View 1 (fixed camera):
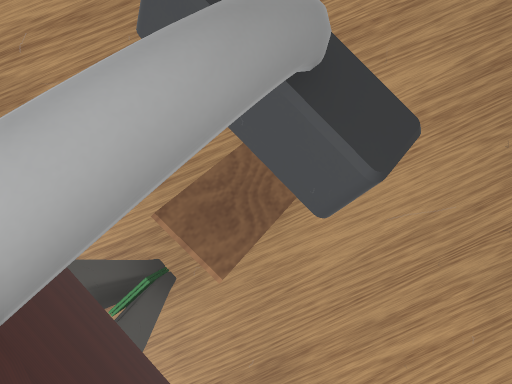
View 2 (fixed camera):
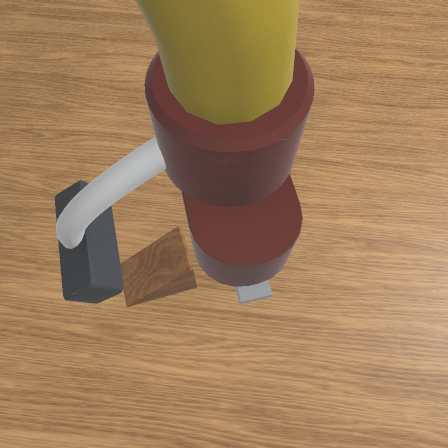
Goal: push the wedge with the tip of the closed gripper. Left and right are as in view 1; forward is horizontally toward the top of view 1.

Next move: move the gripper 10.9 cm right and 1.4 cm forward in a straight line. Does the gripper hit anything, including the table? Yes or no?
Yes
